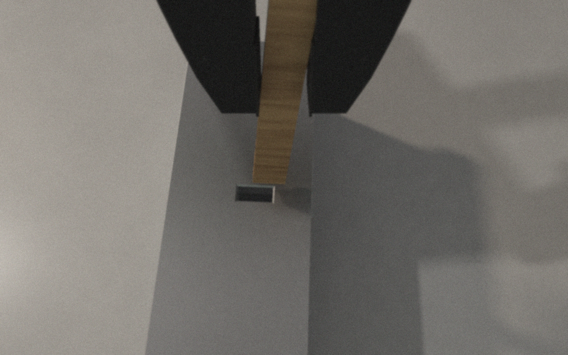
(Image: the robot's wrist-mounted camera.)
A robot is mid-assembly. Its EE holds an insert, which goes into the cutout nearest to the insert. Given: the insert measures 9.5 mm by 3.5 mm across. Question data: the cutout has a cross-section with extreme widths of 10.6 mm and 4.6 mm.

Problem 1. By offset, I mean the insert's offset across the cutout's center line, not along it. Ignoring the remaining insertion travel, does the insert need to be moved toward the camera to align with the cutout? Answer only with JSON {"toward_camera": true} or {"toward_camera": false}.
{"toward_camera": true}
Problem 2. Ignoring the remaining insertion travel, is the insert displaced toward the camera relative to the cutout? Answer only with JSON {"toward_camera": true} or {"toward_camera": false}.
{"toward_camera": false}
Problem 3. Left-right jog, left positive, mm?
5 mm
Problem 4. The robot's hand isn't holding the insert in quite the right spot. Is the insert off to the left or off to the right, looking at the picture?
It's off to the right.
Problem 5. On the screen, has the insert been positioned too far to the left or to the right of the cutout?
It has been positioned too far to the right.
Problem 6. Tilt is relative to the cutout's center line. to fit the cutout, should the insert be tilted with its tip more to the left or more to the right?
right
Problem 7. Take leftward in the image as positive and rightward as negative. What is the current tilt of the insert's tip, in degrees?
8°
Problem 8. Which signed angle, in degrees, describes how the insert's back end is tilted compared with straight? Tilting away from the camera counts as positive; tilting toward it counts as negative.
+13°
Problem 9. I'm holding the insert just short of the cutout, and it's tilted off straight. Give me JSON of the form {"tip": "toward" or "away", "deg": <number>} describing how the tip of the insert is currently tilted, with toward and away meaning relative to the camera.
{"tip": "toward", "deg": 13}
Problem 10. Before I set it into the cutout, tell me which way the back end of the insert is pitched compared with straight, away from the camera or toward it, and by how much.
Away from the camera by 13°
